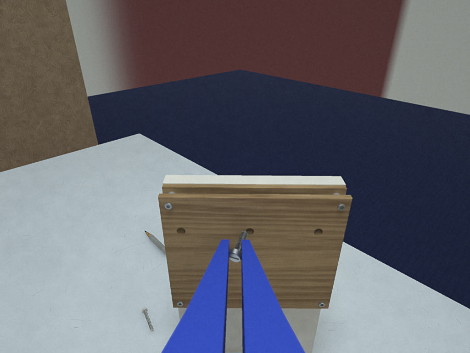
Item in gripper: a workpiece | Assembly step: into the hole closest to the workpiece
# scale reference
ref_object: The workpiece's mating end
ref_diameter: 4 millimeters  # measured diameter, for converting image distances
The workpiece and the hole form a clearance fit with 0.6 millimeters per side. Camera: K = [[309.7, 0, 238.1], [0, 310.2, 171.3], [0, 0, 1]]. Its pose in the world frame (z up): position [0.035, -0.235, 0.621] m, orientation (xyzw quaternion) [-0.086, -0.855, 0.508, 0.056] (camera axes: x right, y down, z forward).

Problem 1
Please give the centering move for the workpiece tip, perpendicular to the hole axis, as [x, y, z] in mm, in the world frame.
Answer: [-2.9, 0.6, -0.2]
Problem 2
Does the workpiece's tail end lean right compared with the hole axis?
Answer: no
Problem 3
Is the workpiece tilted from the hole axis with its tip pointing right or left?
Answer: right
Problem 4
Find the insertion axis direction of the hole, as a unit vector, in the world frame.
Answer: [-0.21, -0.98, 0.00]
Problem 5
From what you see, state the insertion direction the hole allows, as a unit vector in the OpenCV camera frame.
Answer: [0.00, -0.48, 0.88]
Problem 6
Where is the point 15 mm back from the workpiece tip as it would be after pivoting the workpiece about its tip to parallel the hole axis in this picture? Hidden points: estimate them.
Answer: (245, 251)
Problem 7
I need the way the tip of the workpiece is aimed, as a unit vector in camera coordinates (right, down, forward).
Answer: [0.33, -0.60, 0.73]
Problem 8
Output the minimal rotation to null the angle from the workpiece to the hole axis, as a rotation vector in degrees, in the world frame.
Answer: [10, -2, 19]
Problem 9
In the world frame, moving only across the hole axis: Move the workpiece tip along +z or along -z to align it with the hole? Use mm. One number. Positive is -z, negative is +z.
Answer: 0.2
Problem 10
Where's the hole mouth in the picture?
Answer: (249, 231)
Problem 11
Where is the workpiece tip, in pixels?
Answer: (244, 233)
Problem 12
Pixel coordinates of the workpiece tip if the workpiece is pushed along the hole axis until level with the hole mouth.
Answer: (244, 231)
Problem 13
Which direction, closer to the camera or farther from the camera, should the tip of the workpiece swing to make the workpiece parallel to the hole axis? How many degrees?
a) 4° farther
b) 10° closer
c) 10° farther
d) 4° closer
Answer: c
